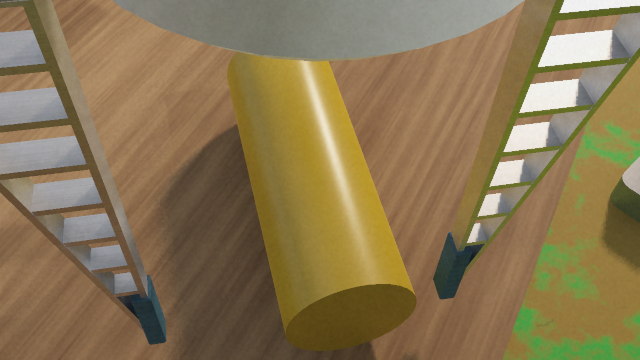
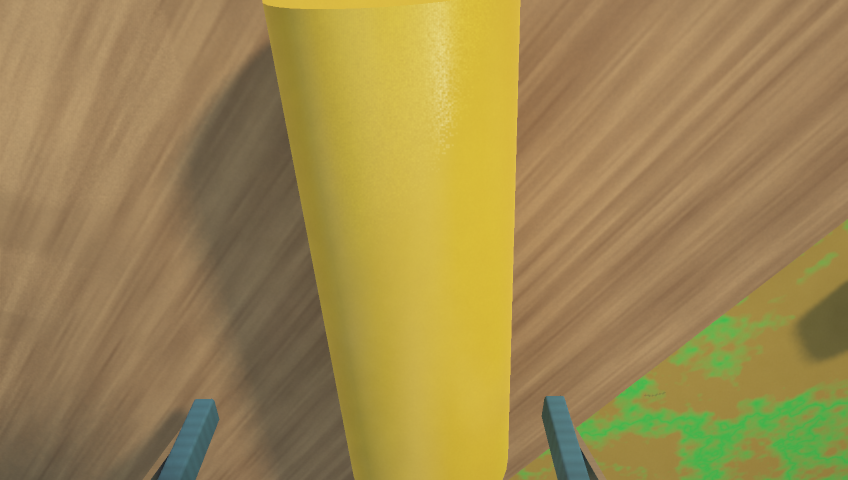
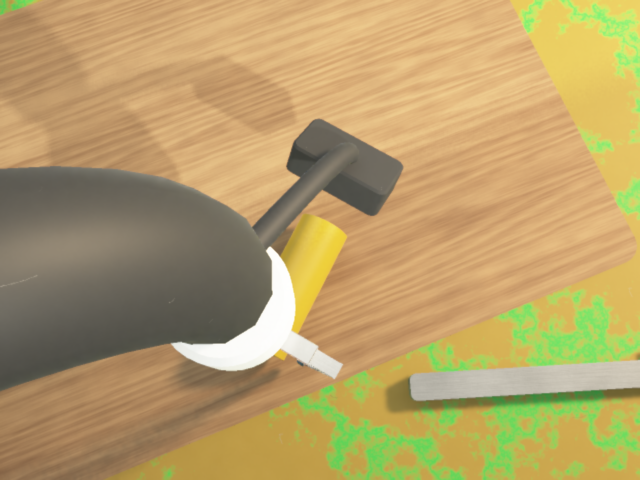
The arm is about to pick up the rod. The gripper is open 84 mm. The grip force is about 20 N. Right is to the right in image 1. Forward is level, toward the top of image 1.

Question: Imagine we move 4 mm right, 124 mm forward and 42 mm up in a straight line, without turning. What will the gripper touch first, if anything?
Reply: Nothing
